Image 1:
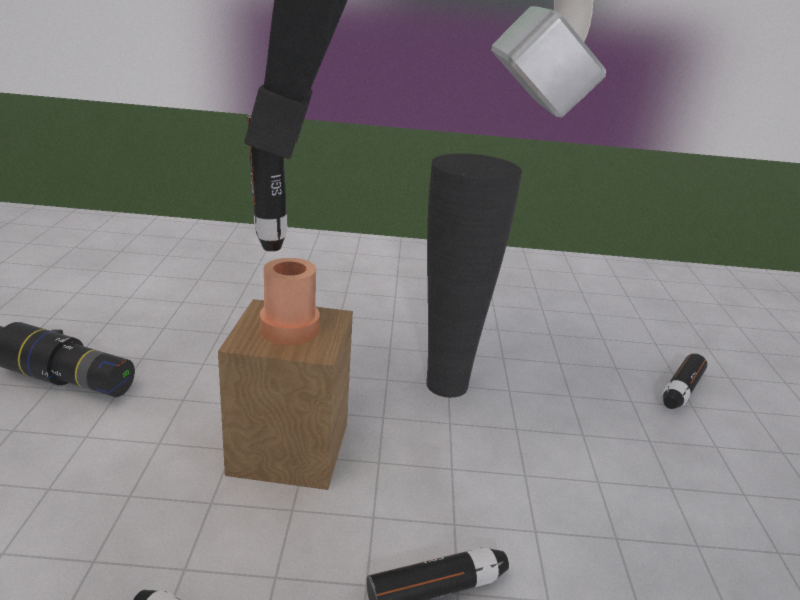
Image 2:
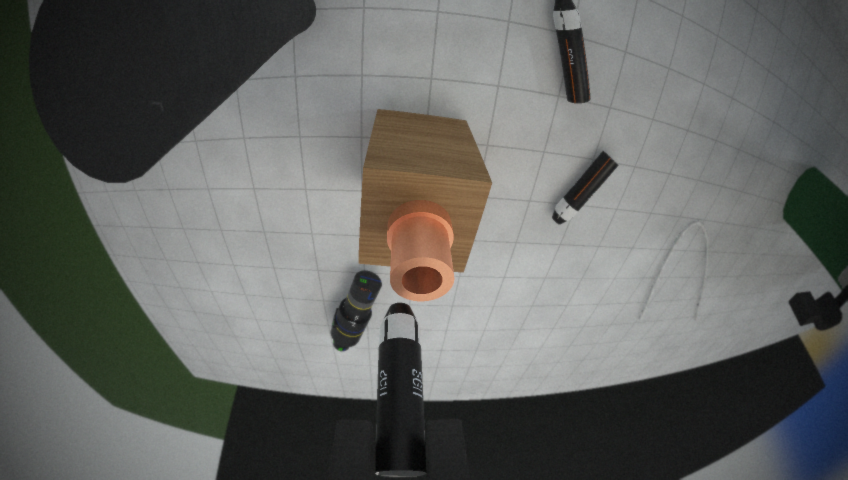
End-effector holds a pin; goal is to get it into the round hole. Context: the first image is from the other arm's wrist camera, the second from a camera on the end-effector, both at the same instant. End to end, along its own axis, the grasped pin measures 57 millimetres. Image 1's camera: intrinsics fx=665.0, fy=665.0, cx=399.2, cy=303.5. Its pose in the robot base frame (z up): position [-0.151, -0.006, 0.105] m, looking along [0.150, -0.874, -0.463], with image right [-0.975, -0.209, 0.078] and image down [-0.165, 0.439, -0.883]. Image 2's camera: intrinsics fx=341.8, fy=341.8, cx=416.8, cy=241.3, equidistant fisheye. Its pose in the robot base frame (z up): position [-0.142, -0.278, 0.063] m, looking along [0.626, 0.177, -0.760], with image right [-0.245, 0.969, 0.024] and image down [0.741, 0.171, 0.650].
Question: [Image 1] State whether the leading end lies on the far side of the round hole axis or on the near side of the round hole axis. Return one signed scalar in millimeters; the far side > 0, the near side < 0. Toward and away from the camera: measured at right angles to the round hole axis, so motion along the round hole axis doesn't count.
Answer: +9
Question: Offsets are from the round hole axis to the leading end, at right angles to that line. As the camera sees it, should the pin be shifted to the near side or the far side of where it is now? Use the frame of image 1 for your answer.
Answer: the near side
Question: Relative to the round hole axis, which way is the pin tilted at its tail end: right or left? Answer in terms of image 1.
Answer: Left
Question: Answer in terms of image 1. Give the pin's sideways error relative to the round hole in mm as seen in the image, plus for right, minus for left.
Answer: -8 mm
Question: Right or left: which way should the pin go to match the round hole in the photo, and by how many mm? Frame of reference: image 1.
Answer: Right, 8 mm
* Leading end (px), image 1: (272, 248)
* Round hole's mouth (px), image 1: (290, 268)
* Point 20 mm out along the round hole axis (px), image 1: (290, 224)
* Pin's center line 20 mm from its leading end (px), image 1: (269, 204)
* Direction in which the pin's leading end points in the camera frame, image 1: [-0.04, 0.88, 0.47]
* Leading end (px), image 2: (399, 309)
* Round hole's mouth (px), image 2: (422, 280)
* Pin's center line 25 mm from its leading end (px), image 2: (400, 373)
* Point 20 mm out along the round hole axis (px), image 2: (424, 328)
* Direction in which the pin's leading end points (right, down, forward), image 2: [-0.03, -0.68, 0.73]
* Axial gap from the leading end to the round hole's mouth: 6 mm
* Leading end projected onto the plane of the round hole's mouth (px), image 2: (400, 297)
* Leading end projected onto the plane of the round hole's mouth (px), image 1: (272, 259)
